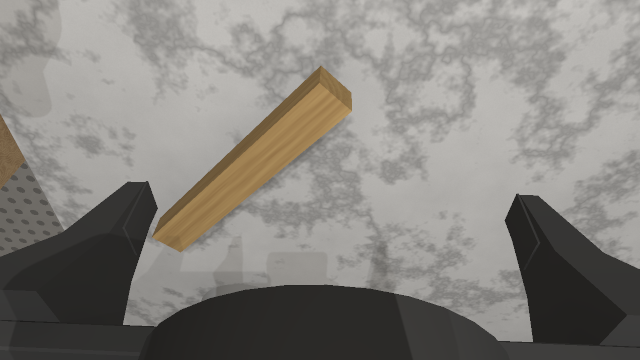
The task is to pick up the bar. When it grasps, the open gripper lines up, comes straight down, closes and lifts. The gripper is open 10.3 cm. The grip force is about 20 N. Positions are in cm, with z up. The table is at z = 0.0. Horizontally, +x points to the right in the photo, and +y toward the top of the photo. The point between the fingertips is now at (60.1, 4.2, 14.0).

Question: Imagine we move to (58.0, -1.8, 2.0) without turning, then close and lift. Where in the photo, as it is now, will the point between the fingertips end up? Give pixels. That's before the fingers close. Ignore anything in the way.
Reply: (298, 128)

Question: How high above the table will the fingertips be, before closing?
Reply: 2.0 cm

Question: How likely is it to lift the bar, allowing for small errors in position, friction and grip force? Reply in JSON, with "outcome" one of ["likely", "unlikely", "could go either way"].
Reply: {"outcome": "could go either way"}
